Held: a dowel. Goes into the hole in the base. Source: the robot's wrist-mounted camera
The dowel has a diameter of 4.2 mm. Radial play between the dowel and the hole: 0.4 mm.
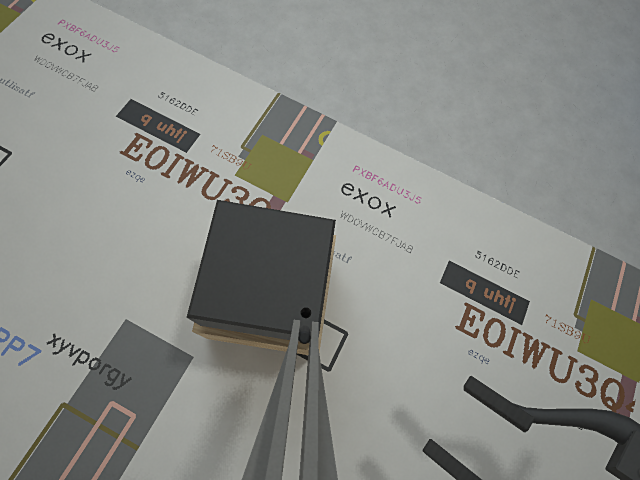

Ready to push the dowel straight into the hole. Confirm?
Not yet. Swing the dowel's back end 2.7° right and 10.6° up in the image, pivoting on its tip. Move the dowel 1 mm right and 10 mm up in the image. Then slide it straight in.
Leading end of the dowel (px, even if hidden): (304, 330)
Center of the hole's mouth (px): (305, 312)
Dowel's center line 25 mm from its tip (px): (304, 336)
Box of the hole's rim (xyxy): [300, 307, 311, 318]
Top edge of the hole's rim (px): (306, 307)
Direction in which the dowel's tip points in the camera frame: [-0.04, 0.15, 0.99]
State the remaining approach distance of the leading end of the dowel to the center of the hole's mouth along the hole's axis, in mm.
Unclear when looking along the axis: probably 7 to 27 mm. A look from the side would help.
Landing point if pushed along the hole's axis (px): (302, 335)
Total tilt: 10.9°
